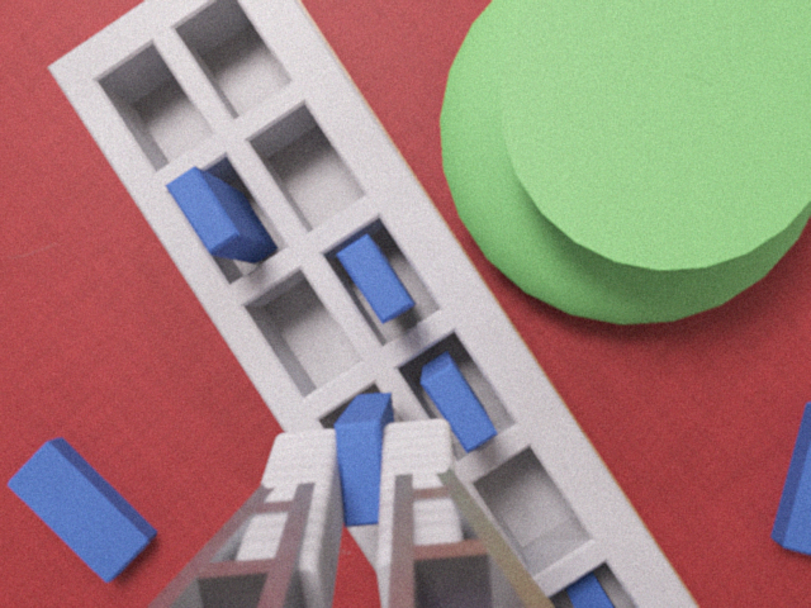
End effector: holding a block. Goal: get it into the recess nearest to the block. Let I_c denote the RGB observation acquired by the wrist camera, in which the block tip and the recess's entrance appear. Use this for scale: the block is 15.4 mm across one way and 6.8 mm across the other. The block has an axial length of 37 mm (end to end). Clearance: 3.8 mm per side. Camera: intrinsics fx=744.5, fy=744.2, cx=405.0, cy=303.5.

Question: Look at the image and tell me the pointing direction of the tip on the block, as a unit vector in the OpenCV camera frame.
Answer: [0.03, 0.00, 1.00]

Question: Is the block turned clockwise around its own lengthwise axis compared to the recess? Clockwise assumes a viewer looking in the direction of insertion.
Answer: yes

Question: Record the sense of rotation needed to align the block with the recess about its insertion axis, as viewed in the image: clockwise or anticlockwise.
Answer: anticlockwise

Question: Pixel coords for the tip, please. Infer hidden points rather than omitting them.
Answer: [378, 432]

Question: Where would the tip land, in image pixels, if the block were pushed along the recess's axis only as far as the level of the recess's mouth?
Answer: [381, 425]

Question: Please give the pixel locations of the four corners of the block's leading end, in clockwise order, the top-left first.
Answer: [361, 397], [388, 395], [395, 466], [368, 468]

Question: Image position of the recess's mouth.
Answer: [376, 448]

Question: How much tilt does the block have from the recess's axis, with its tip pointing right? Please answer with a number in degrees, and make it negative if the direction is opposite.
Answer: 0

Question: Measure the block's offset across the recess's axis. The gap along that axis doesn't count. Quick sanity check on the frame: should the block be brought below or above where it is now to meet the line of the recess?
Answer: Below

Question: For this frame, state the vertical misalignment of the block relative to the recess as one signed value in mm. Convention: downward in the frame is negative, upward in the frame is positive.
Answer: +5 mm

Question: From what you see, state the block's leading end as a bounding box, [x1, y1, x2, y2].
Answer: [361, 395, 395, 468]

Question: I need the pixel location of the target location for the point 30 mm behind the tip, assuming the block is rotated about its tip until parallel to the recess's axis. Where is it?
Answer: [365, 465]
